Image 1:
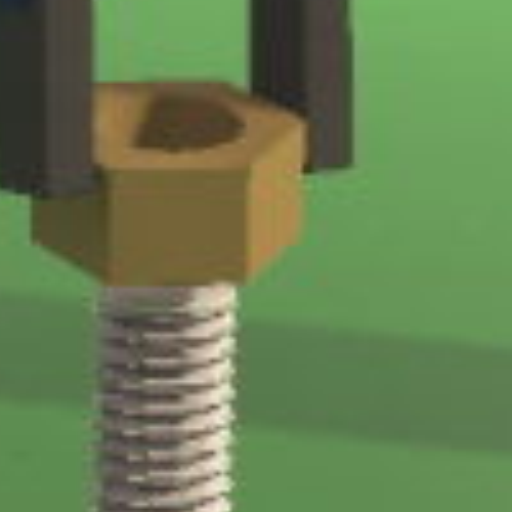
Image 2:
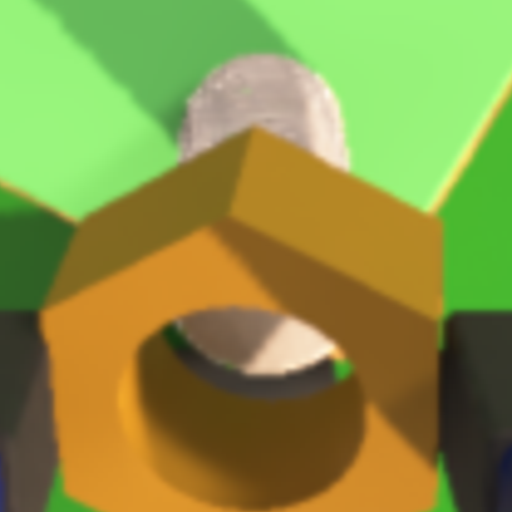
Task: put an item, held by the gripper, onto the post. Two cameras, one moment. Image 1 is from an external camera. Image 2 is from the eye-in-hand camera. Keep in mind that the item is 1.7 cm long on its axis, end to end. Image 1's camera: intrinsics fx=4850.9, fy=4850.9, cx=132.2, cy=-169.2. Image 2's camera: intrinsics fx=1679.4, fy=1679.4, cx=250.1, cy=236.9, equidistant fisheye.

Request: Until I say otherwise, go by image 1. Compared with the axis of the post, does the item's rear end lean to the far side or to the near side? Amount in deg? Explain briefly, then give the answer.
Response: If it were straight, the item would be seen about 78° from end-on
It's seen about 67° from end-on
Its rear end leans 78 - 67 = 11° to the near side, so its leading end points to the far side
=> near side, 11°
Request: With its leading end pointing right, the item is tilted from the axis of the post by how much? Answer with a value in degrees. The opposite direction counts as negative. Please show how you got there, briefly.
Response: Leading end at (166, 239)
10 mm back along its center line: (167, 171)
If it were straight, that would be at (168, 167)
The difference has a component of 0.5 px left
At about 7.36 px/mm, that's 0.5 / 7.36 = 0.1 mm
Its rear end leans asin(0.1 / 10) = 1° that way, so its leading end points right
=> +1
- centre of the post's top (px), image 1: (165, 287)
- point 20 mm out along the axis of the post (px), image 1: (169, 142)
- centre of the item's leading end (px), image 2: (265, 306)
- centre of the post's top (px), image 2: (264, 282)
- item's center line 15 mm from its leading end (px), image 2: (245, 399)
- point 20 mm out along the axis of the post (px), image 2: (266, 368)
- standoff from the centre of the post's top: 6.6 mm
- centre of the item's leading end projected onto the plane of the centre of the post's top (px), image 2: (264, 280)
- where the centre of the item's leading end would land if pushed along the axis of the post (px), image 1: (165, 286)
